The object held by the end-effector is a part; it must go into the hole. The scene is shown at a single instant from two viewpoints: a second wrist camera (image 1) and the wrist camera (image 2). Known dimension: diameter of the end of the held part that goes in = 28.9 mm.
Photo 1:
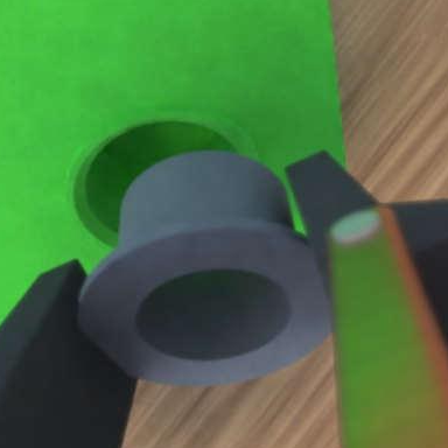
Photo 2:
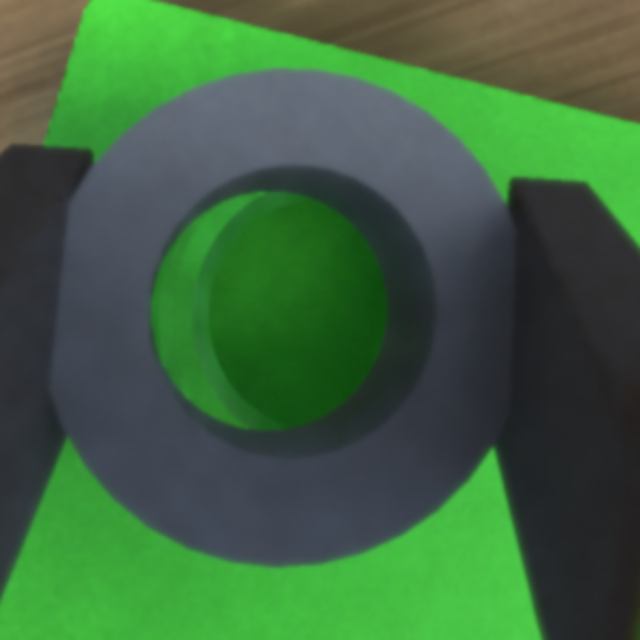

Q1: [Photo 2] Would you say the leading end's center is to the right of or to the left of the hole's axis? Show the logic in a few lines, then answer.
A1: Leading end at (271, 308), hole at (330, 312)
Gap along the axis ≈ 9.4 mm
Pushed straight in, it lands at (273, 309)
Its miss has a component of 57.5 px to the left
Scale that way ≈ 9.46 px/mm
Offset = 57.5 / 9.46 = 6.1 mm
Final answer: Left
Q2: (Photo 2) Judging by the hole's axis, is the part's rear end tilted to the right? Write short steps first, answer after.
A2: Leading end at (271, 308)
20 mm back along its center line: (294, 308)
If it were straight, that would be at (267, 307)
The difference has a component of 27.1 px to the right
At about 12.48 px/mm, that's 27.1 / 12.48 = 2.2 mm
Its rear end leans asin(2.2 / 20) = 6° that way, so its leading end points to the left
Final answer: Yes
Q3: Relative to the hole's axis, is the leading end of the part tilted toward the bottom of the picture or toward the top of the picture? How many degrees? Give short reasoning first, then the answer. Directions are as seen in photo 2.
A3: Leading end at (271, 308)
20 mm back along its center line: (294, 308)
If it were straight, that would be at (267, 307)
The difference has a component of 1.0 px toward the bottom of the picture
At about 12.6 px/mm, that's 1.0 / 12.6 = 0.1 mm
Its rear end leans asin(0.1 / 20) = 0° that way
Final answer: 0°
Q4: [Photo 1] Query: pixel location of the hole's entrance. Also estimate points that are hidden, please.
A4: (168, 193)
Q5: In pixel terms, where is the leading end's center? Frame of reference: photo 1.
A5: (206, 214)
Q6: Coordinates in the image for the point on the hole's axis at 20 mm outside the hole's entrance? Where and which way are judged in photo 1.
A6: (182, 274)
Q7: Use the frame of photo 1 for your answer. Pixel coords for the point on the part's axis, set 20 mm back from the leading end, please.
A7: (214, 310)
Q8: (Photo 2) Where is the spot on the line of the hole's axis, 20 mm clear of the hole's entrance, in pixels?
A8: (338, 311)
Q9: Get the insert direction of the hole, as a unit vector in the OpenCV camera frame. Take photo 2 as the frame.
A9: [-0.09, 0.18, 0.98]
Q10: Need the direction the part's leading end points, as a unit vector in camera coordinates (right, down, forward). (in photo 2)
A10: [-0.20, 0.17, 0.96]
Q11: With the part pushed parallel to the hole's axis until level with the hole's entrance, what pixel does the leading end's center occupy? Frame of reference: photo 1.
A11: (198, 180)
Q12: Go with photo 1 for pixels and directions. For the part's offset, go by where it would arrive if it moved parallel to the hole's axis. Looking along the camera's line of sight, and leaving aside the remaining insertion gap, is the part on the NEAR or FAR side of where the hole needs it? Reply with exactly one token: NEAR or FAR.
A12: NEAR
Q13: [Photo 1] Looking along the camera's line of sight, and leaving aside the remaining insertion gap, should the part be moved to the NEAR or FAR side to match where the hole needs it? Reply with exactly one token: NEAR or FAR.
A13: FAR
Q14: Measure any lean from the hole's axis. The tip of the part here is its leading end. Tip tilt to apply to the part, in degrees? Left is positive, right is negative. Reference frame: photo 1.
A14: +6°
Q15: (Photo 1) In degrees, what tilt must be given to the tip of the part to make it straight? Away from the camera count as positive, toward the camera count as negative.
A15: +2°
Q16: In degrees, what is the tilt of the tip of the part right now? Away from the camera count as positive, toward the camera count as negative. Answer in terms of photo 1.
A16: -2°
